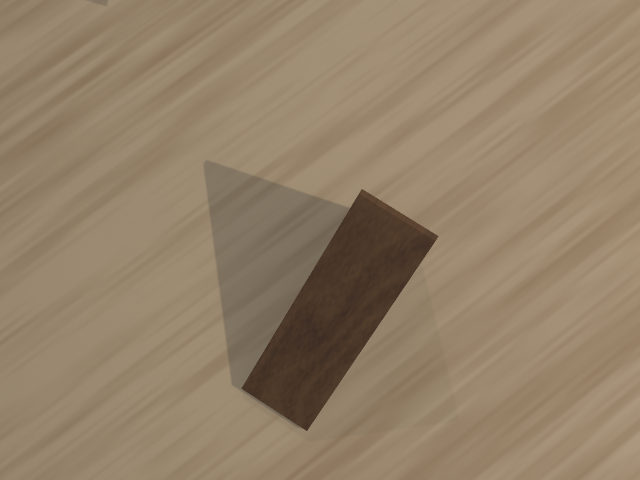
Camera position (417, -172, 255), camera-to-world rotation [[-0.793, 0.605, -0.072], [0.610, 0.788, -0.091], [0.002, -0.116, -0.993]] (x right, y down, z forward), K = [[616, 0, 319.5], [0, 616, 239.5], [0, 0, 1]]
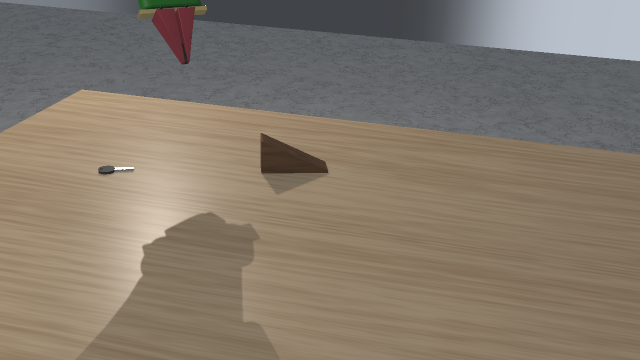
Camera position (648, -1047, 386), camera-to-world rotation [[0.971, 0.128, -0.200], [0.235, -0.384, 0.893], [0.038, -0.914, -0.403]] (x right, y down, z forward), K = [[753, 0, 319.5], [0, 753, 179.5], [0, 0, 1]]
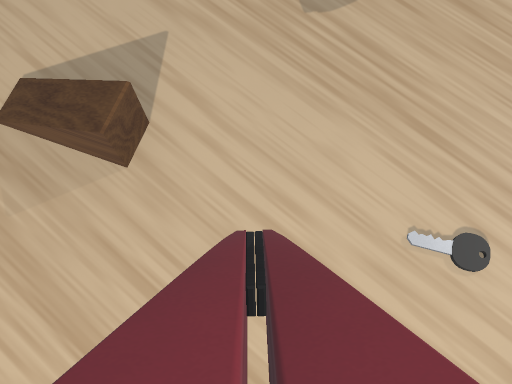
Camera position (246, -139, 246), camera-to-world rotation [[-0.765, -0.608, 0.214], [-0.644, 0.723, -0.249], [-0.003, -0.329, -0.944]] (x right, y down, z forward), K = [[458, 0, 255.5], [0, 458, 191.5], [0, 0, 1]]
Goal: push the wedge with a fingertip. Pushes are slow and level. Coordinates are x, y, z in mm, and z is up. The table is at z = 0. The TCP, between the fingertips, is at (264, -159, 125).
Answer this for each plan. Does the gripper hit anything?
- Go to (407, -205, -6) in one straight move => Yes
